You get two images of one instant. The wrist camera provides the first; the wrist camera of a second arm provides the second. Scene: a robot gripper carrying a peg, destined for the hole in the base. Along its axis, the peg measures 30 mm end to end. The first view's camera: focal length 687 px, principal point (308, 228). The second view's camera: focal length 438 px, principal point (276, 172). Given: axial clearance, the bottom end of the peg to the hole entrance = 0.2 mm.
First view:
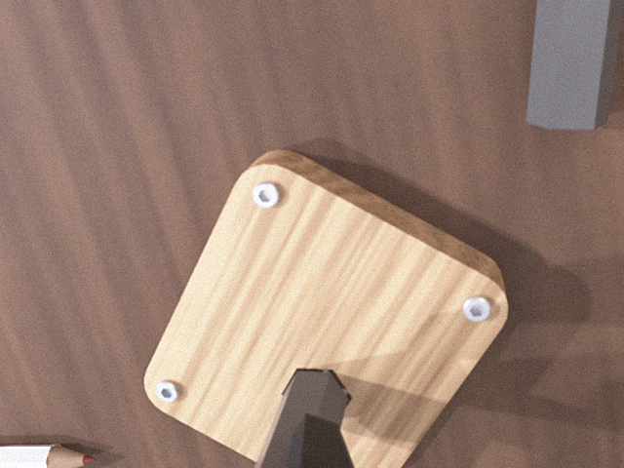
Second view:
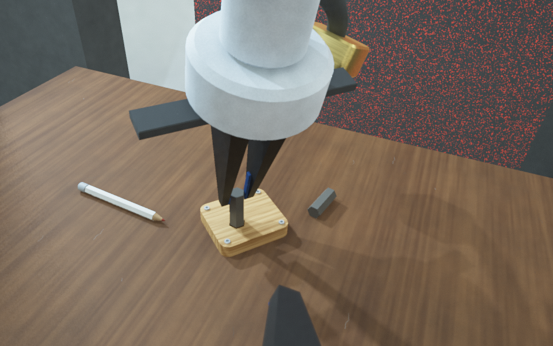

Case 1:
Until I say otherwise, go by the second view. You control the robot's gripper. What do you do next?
It's lined up and straight, so push it straight in.
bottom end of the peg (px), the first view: (315, 395)
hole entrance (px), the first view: (316, 395)
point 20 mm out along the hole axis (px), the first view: (294, 467)
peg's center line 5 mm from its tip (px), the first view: (310, 411)
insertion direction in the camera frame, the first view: [0.18, -0.34, 0.92]
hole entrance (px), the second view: (237, 222)
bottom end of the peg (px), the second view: (236, 222)
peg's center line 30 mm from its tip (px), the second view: (236, 192)
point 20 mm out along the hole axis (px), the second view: (236, 203)
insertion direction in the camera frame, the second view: [-0.05, 0.79, 0.61]
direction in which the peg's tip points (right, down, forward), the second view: [-0.05, 0.79, 0.61]
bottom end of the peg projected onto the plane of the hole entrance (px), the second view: (236, 222)
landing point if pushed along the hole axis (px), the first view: (315, 395)
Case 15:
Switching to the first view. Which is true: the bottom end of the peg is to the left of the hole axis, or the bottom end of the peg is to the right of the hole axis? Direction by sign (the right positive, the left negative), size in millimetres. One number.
0
